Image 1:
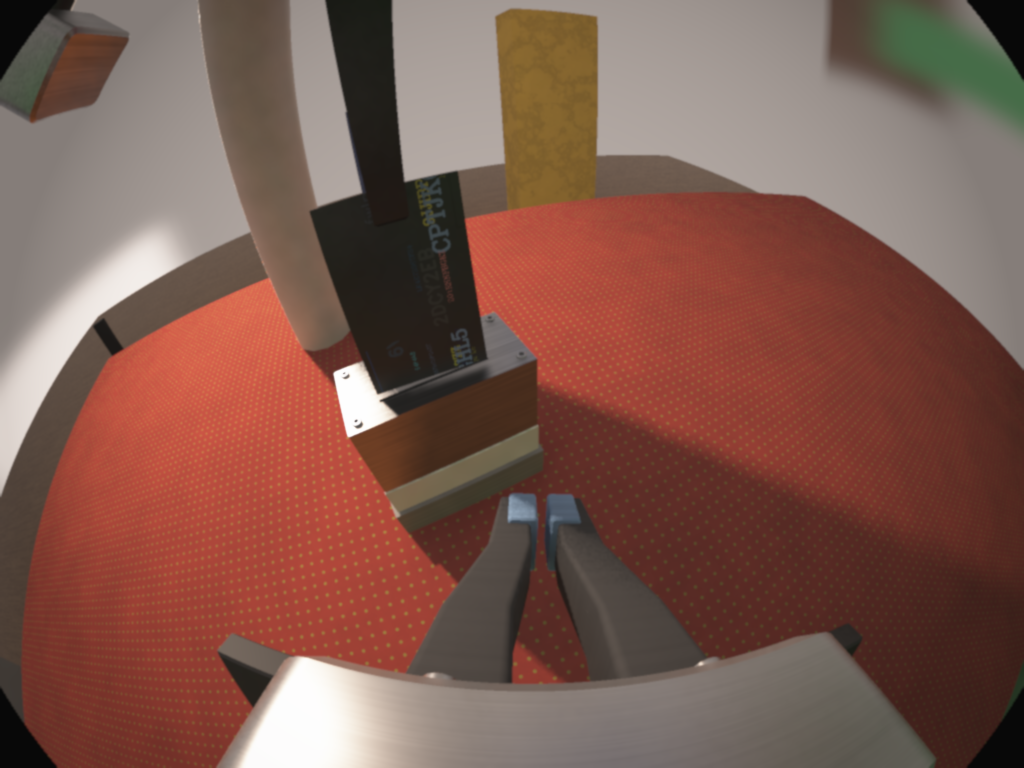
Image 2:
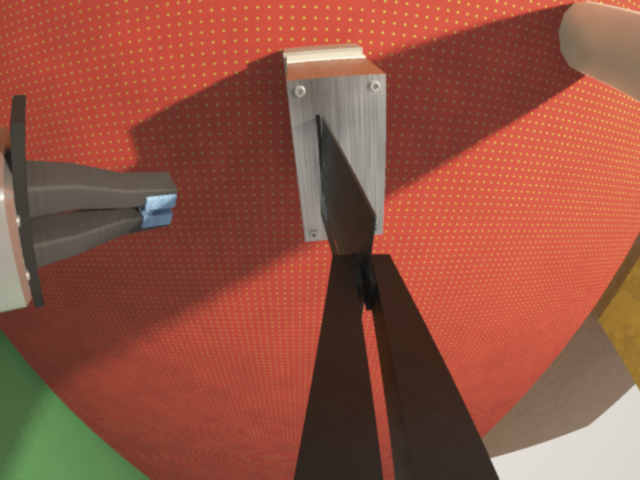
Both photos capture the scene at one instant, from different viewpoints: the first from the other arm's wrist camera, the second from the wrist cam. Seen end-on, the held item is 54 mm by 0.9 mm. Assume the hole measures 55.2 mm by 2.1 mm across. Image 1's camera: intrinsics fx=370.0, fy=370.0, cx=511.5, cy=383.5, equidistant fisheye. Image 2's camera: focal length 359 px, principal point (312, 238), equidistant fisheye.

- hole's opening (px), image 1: (434, 379)
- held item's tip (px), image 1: (432, 375)
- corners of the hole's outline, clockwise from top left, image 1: (379, 399), (486, 356), (488, 359), (380, 402)
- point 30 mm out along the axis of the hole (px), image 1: (420, 327)
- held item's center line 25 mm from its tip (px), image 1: (419, 330)
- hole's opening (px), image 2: (321, 166)
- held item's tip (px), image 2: (322, 167)
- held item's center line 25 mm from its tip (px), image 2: (330, 191)
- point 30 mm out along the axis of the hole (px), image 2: (327, 196)
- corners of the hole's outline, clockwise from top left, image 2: (315, 115), (319, 115), (326, 210), (323, 210)
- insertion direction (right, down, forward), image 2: [-0.05, -0.61, 0.79]
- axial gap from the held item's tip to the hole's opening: 2.3 mm
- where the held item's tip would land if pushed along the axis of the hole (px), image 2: (321, 165)
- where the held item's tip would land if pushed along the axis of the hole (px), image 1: (433, 379)
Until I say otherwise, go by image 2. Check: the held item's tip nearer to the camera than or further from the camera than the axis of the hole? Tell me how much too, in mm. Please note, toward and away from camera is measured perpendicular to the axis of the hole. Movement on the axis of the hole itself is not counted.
0.5 mm nearer
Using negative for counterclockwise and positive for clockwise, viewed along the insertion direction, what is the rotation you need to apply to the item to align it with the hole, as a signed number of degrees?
-5°
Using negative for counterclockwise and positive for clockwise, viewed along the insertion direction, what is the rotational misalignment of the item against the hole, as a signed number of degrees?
+5°
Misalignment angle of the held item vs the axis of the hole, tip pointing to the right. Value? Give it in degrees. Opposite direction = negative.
-5
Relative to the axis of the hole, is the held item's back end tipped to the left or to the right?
right
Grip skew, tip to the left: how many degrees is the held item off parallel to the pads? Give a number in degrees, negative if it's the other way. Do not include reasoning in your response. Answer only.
7
